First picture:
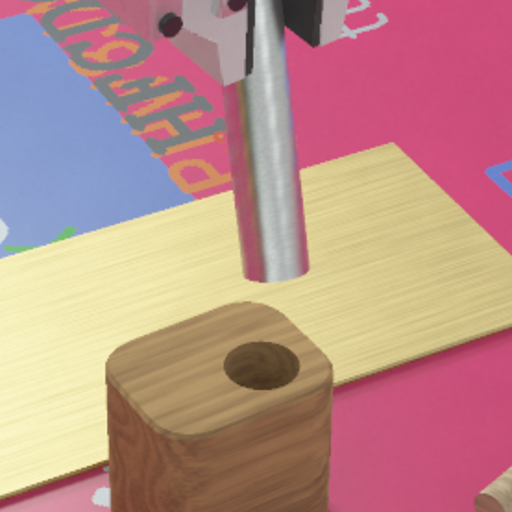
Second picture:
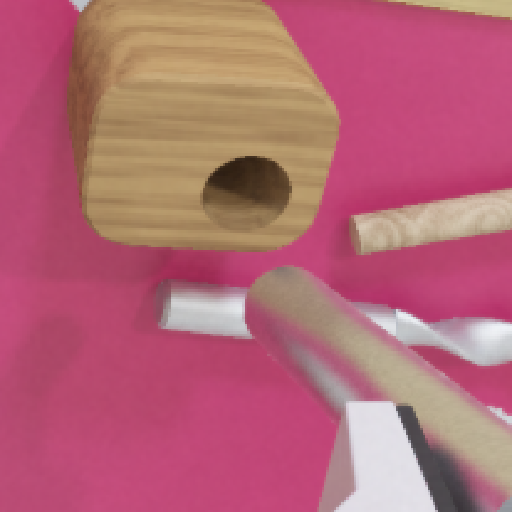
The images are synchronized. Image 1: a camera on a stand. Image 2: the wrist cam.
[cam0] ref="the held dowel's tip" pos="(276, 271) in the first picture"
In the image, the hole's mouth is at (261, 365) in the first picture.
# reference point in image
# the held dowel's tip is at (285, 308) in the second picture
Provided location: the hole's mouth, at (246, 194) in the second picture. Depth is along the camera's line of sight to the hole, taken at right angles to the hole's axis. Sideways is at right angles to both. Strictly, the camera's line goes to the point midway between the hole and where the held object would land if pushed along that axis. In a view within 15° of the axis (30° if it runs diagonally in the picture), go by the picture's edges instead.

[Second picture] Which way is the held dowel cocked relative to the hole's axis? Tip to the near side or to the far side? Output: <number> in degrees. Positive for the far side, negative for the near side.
15
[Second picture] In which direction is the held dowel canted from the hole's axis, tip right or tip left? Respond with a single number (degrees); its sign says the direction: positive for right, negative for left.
-13
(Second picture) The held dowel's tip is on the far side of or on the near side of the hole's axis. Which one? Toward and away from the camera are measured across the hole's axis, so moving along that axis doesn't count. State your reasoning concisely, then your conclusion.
The second picture: tip at (285, 308), hole at (246, 194)
The first picture: tip at (276, 271), hole at (261, 365)
Let g be the gap along the axis, d the offset away from the second picture's camera, and s the offset to the right in the second picture
s ≈ -1.1 mm
In the second picture it looks 18.7 mm out along the axis: 0.58 g + 0.81 d = 18.7
In the first picture it looks 19.1 mm out along the axis: 0.77 g - 0.3 d + 0.56 s = 19.1
Solving: g = 27.1 mm, d = 3.7 mm
So: far side
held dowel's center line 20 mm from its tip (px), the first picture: (265, 177)
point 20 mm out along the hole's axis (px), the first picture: (263, 290)
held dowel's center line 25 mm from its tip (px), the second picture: (357, 373)
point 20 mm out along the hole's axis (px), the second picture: (274, 262)
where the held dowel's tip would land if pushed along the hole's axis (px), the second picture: (246, 211)
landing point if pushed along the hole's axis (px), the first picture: (274, 373)
